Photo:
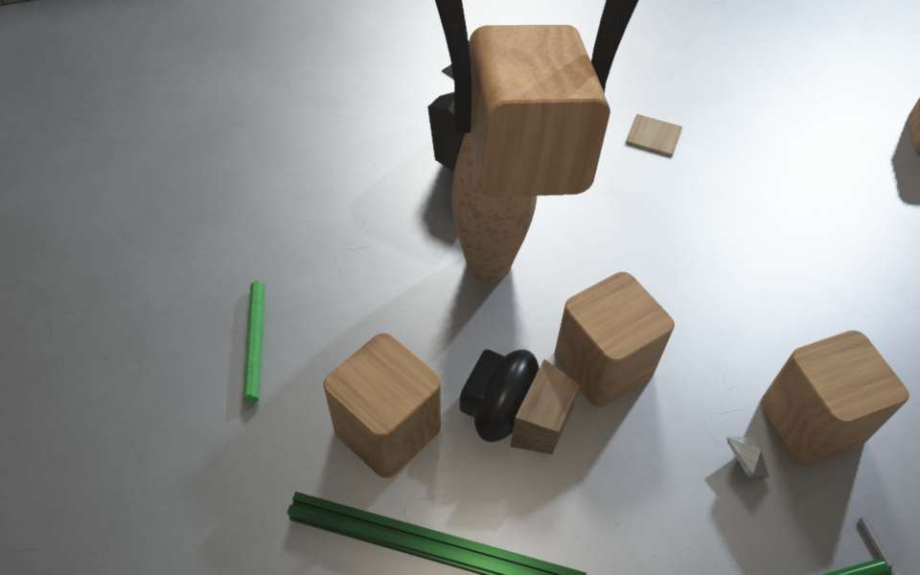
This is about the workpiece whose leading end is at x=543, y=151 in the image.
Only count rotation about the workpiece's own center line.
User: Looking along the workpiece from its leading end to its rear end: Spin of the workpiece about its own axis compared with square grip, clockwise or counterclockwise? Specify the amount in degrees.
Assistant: 3° clockwise

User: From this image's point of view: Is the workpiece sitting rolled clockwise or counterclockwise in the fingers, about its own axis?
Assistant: clockwise
